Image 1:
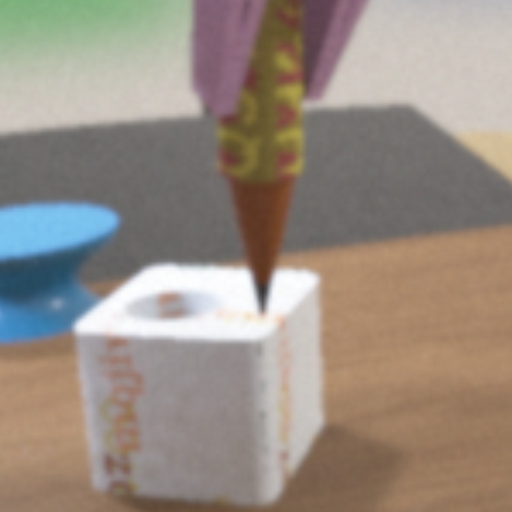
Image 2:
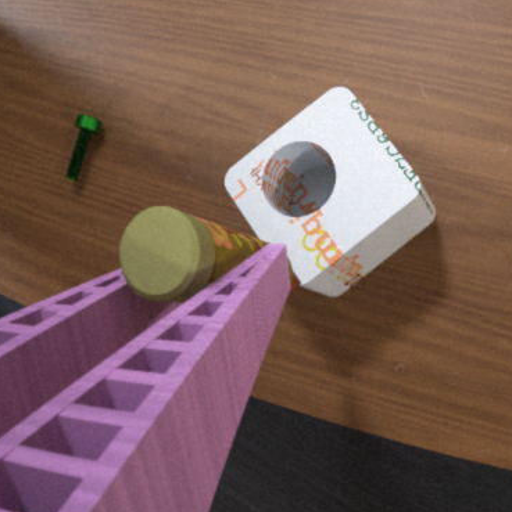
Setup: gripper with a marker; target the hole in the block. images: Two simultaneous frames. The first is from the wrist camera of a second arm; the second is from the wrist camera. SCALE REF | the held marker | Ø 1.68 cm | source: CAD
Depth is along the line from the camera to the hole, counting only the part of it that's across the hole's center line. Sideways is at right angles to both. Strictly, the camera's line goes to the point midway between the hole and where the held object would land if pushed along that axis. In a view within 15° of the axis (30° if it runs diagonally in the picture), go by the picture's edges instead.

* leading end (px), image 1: [262, 314]
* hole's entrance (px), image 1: [173, 304]
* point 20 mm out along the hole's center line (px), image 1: [167, 220]
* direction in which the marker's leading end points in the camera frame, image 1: [0.00, 0.86, 0.51]
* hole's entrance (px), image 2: [298, 178]
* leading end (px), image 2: [298, 282]
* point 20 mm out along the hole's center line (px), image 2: [277, 160]
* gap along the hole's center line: 5 mm
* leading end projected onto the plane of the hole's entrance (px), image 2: [303, 284]
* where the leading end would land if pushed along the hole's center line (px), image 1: [263, 336]
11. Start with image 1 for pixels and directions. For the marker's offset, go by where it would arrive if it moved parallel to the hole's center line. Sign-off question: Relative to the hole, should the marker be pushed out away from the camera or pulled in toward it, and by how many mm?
Out away from the camera, 26 mm
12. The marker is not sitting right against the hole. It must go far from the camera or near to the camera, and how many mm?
Far from the camera, by 26 mm.
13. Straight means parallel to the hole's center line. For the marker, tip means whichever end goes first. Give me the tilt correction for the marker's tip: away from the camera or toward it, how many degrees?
Toward the camera, 3°
